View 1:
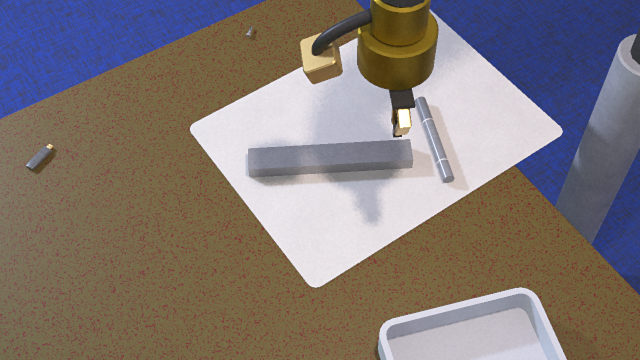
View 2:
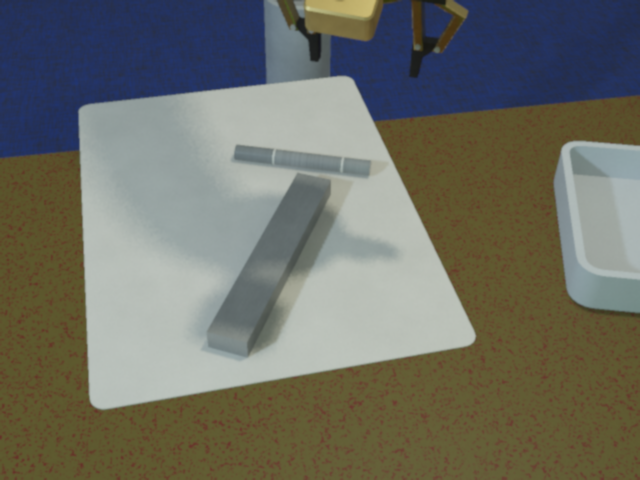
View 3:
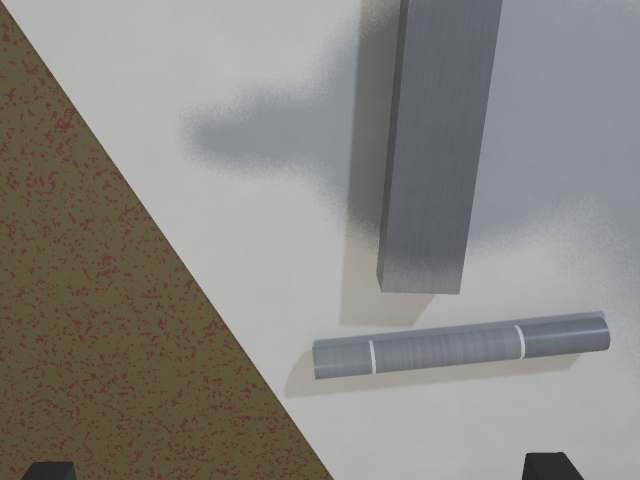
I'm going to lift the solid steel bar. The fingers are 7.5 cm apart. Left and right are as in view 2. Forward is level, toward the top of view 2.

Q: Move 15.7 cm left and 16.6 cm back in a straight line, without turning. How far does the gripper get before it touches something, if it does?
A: All the way
